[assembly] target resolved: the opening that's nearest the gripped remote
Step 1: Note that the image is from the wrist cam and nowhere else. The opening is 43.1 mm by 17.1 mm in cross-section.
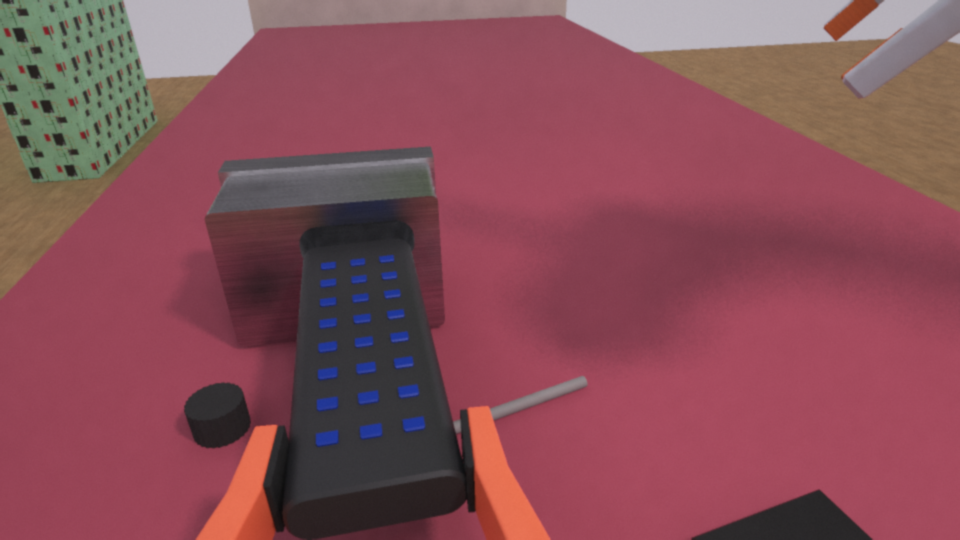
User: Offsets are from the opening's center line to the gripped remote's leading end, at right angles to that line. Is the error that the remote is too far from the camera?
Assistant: Yes
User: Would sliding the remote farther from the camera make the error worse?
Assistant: Yes
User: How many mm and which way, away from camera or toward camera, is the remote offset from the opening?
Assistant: 4.5 mm away from the camera.
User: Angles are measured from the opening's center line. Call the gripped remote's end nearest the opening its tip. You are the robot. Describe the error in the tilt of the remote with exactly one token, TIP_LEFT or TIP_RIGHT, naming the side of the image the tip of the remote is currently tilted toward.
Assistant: TIP_LEFT
